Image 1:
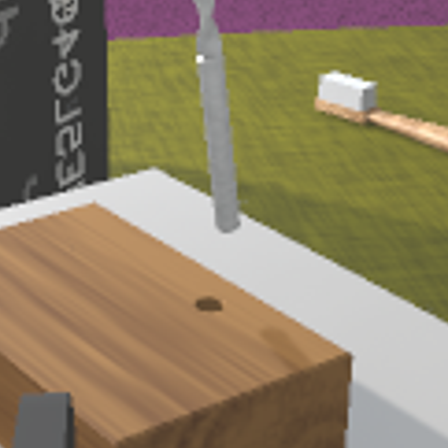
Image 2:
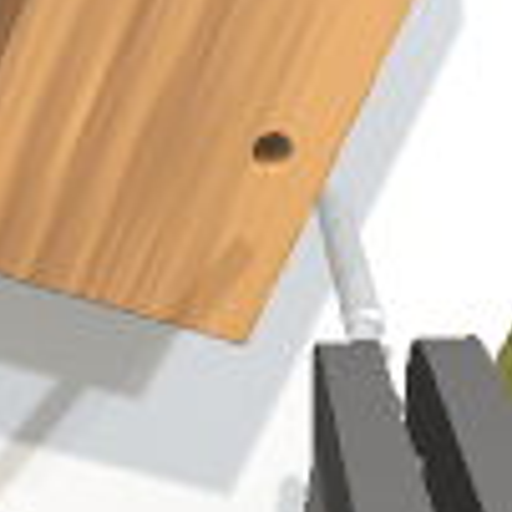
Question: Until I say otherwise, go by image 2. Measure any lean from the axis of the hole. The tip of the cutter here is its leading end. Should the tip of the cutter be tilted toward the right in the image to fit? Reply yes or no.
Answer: no

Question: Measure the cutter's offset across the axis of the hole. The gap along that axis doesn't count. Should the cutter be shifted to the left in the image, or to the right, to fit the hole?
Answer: It should be shifted to the left.

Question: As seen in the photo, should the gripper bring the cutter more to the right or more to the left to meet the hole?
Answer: It should bring it more to the left.

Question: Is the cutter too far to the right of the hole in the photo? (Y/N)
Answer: Y

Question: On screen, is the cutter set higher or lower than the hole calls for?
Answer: lower
